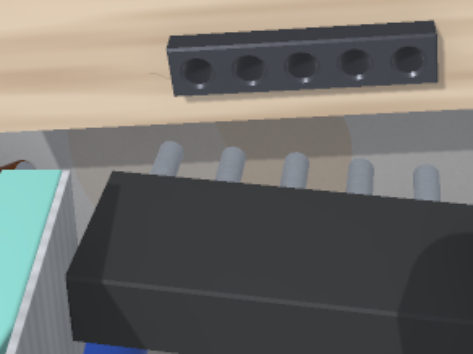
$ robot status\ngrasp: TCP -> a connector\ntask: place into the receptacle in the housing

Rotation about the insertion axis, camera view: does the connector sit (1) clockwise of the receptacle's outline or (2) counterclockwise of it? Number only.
1
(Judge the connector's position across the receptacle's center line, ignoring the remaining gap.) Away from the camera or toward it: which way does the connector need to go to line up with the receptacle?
away
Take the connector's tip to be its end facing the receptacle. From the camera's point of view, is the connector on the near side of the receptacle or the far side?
The near side.
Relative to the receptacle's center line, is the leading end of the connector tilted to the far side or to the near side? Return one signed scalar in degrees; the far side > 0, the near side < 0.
-1
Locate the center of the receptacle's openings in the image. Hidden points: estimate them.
[301, 67]
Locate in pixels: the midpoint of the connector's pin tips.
[296, 162]
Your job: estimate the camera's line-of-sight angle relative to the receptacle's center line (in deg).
32
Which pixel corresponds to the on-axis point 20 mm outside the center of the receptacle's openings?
[299, 148]
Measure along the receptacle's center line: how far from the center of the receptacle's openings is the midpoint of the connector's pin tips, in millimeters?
25.5 mm
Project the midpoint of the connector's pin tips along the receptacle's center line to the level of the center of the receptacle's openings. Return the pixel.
[301, 55]
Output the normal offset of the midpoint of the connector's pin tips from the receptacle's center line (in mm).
2.0
